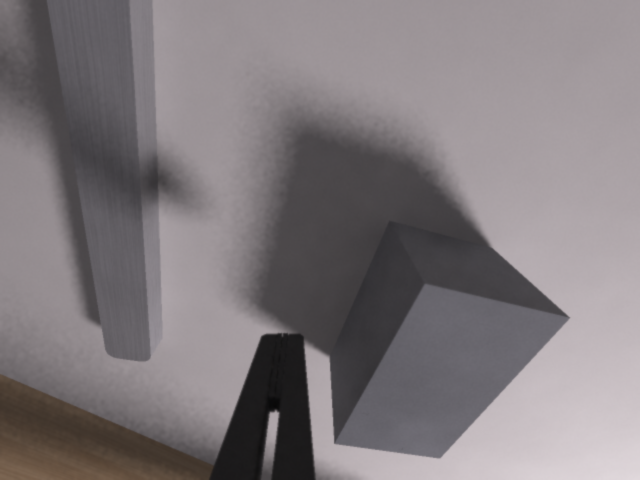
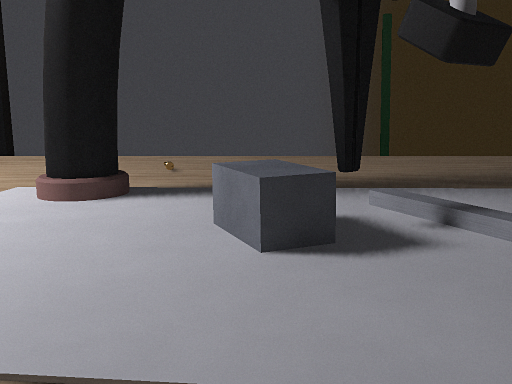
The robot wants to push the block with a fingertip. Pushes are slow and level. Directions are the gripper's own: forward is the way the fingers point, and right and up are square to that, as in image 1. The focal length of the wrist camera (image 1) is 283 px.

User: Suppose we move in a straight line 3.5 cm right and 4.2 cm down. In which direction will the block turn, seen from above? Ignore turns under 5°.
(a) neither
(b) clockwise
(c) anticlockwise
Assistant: c
